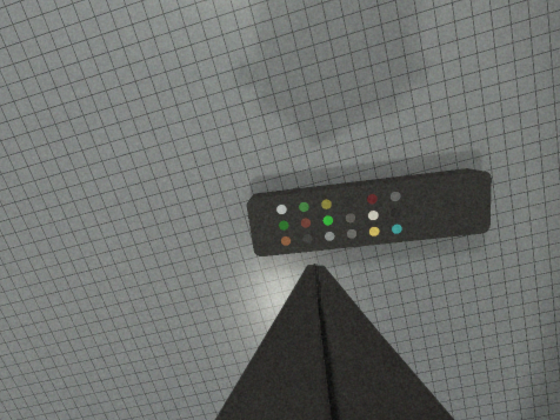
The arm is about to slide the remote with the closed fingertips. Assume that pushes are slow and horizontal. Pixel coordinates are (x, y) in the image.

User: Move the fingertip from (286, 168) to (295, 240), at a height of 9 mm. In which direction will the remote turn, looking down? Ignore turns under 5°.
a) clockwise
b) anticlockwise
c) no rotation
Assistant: b
